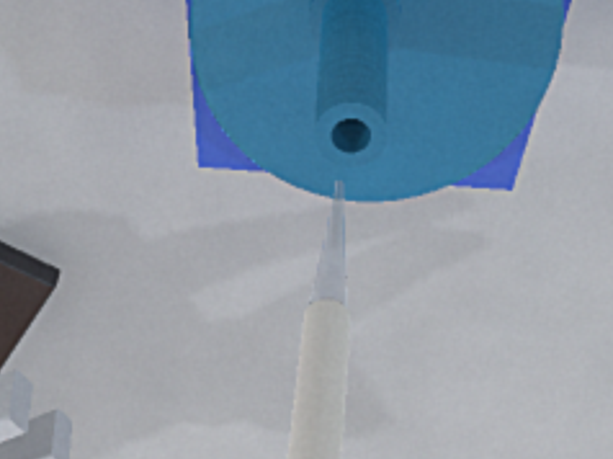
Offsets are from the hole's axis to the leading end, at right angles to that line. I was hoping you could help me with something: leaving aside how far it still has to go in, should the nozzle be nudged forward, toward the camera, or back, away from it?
forward

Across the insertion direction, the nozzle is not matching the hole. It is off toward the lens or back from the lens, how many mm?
Back from the lens, 8.0 mm.

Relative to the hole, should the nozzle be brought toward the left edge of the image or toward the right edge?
It should be brought toward the right edge.

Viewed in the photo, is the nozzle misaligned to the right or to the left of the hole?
Left

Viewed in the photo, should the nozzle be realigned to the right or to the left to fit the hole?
Right

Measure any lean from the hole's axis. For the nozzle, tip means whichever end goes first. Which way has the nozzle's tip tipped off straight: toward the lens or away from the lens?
Away from the lens, by 5.1°.

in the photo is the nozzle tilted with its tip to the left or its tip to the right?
right

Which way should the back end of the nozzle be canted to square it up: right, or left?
It should be canted right.
